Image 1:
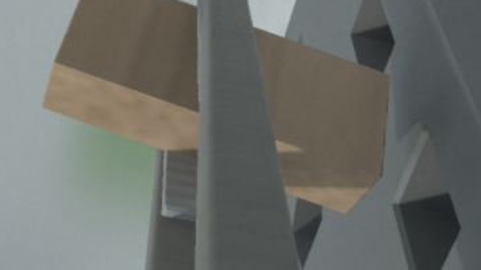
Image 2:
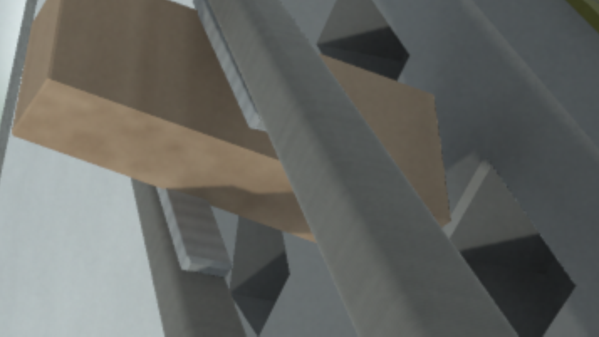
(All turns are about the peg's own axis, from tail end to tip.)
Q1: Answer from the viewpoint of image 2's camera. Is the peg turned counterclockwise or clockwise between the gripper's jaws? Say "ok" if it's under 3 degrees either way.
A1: clockwise

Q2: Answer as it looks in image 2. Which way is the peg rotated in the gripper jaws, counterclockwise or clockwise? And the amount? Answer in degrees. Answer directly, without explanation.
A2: clockwise, 22 degrees

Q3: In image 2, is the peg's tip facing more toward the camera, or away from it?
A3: away
